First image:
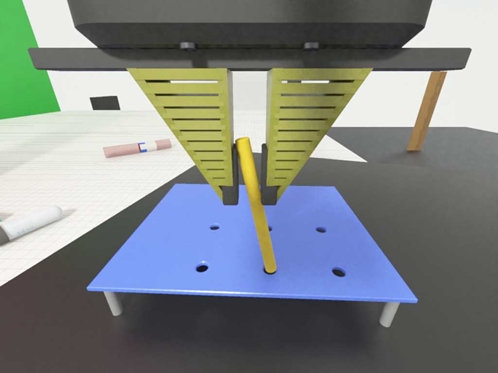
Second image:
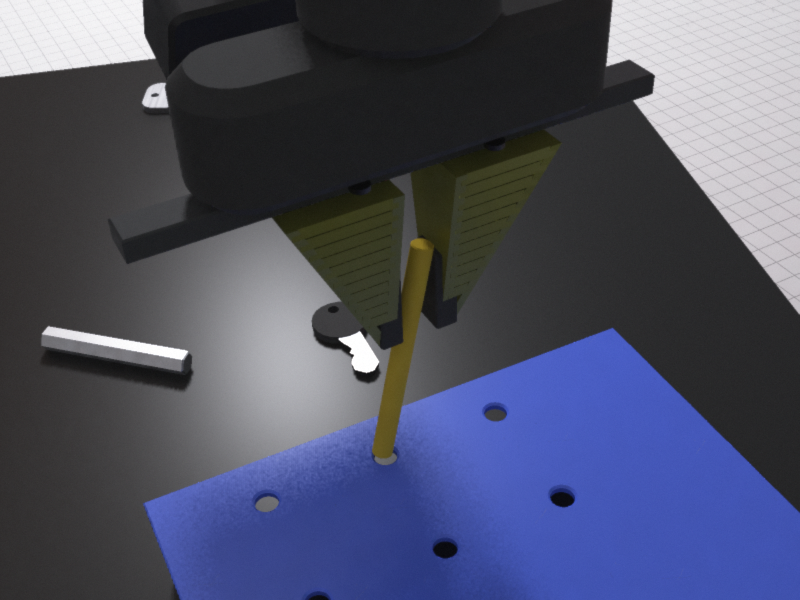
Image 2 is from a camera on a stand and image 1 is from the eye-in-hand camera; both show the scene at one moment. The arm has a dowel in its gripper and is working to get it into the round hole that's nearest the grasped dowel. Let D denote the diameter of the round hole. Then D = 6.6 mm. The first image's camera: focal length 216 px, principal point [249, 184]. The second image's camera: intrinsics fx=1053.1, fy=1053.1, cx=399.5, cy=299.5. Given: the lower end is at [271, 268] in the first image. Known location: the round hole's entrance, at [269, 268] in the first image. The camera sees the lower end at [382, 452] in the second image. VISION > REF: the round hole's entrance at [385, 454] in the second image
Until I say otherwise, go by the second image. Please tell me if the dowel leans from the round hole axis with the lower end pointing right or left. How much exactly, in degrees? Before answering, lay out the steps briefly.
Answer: Lower end at [382, 452]
50 mm back along its center line: [410, 306]
If it were straight, that would be at [373, 315]
The difference has a component of 37.6 px right
At about 3.97 px/mm, that's 37.6 / 3.97 = 9.5 mm
Its tail end leans asin(9.5 / 50) = 11° that way, so its lower end points left
Answer: 11° left

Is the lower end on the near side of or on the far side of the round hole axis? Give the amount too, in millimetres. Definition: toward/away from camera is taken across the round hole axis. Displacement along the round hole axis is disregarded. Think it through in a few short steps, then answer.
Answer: The second image: lower end at [382, 452], round hole at [385, 454]
The first image: lower end at [271, 268], round hole at [269, 268]
Let g be the gap along the axis, d the offset away from the second image's camera, and s the offset to the right in the second image
s ≈ -0.9 mm
In the second image it looks 0.7 mm out along the axis: 0.67 g + 0.74 d = 0.7
In the first image it looks 0.1 mm out along the axis: 0.7 g - 0.68 d + 0.22 s = 0.1
Solving: g = 0.7 mm, d = 0.3 mm
Answer: 0.3 mm to the far side

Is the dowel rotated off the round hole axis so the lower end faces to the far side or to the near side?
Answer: Near side

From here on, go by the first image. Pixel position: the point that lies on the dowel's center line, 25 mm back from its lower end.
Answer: [262, 229]

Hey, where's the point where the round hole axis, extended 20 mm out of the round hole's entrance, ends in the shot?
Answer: [271, 237]

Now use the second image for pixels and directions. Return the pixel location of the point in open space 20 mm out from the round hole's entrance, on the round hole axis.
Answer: [382, 403]

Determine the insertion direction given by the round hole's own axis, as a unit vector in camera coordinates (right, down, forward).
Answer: [0.03, 0.77, 0.63]

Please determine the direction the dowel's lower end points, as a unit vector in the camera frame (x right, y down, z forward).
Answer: [-0.15, 0.82, 0.55]

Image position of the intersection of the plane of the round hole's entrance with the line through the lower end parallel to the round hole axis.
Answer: [382, 453]

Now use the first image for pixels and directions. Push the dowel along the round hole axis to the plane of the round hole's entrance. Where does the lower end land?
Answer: [271, 269]

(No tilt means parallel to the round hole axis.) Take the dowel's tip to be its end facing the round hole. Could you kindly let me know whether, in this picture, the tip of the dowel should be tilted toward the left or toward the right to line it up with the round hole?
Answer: The tip should be tilted toward the left.

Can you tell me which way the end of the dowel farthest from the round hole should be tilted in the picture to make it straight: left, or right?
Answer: Right
